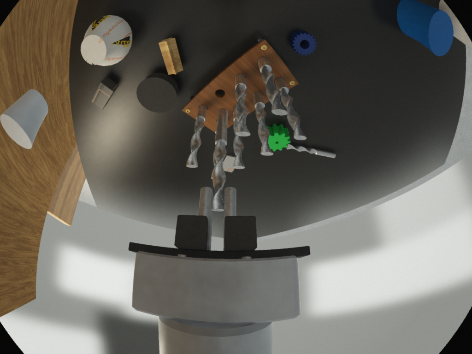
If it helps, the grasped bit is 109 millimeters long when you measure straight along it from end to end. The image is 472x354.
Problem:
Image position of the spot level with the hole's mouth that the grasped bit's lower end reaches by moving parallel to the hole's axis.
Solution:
(223, 103)

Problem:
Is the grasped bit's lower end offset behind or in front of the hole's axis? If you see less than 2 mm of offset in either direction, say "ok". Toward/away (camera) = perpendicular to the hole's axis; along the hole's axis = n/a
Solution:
Behind

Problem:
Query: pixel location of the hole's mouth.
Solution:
(220, 93)

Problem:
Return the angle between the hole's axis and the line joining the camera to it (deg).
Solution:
32

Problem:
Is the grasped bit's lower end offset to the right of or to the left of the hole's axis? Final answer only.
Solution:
Right

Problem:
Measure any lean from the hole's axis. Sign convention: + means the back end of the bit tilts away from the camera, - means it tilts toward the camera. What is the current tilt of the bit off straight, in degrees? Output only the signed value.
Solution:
-2

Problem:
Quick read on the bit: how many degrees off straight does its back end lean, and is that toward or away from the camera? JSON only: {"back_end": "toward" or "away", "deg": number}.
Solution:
{"back_end": "toward", "deg": 2}

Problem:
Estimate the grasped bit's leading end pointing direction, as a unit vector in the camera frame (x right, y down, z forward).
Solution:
[0.00, -0.84, 0.54]

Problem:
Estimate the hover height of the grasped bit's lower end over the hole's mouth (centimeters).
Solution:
1.6

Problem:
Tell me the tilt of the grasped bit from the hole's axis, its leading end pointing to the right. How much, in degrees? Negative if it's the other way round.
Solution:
-1

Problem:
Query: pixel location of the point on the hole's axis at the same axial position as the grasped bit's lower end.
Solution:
(219, 101)

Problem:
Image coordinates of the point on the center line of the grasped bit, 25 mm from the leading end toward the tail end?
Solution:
(222, 126)

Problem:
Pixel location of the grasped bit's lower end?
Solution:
(222, 111)
